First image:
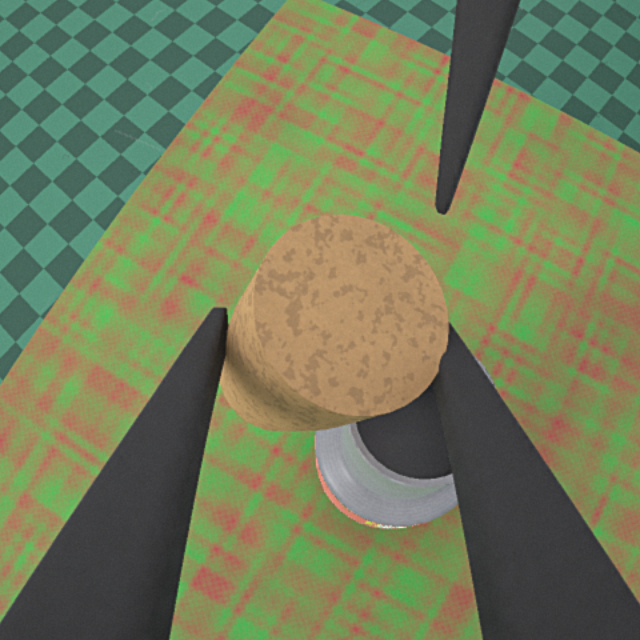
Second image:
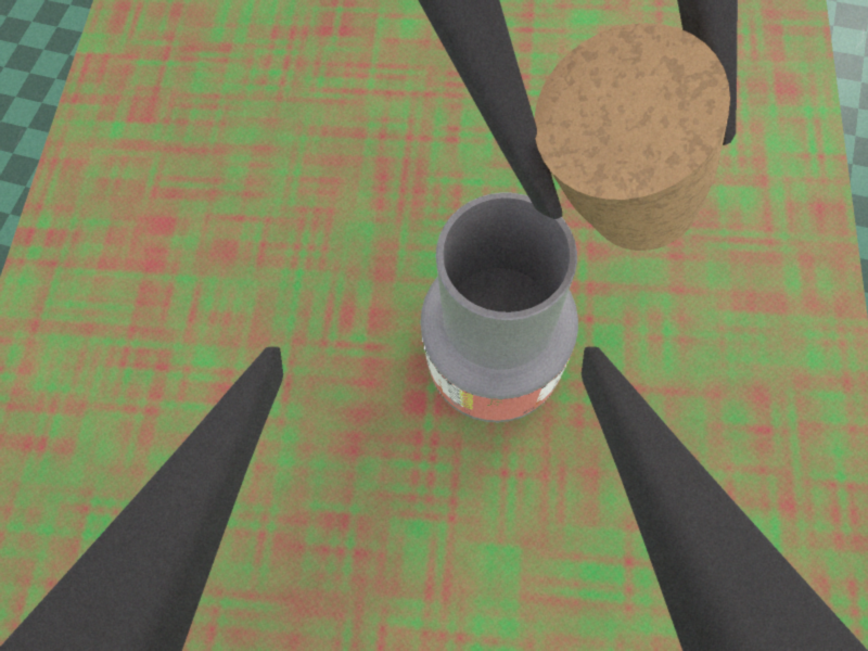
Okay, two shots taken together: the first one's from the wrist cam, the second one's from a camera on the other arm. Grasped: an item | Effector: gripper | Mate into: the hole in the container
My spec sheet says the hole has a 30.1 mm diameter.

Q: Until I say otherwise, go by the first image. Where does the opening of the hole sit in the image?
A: [424, 409]
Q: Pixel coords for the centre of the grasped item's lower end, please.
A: [277, 371]
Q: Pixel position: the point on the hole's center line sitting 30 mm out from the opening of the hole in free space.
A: [448, 377]
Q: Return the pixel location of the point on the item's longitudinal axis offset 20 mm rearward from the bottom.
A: [310, 346]
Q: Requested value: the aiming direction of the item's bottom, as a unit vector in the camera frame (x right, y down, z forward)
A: [-0.34, 0.32, 0.88]
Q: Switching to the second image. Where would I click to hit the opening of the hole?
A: [506, 253]
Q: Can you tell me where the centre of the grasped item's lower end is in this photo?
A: [644, 198]
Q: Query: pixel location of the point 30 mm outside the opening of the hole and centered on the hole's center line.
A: [513, 186]
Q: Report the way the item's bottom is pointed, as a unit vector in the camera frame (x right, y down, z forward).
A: [0.36, 0.18, 0.91]
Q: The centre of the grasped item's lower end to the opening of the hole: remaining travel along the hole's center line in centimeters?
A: 1.09 cm
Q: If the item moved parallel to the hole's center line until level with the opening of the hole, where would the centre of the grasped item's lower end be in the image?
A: [632, 221]
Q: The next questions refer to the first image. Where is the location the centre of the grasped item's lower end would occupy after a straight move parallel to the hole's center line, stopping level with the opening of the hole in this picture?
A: [280, 383]
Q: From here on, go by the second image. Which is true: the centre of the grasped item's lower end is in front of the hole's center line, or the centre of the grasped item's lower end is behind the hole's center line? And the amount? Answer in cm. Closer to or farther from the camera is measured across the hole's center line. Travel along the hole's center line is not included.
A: 1.69 cm behind
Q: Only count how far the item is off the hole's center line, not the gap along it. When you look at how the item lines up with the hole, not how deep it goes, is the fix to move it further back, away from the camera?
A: No
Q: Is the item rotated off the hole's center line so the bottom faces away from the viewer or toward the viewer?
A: away
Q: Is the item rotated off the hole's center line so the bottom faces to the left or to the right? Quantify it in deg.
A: 14 degrees right
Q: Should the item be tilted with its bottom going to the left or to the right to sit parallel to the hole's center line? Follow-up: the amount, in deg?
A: 14 degrees left
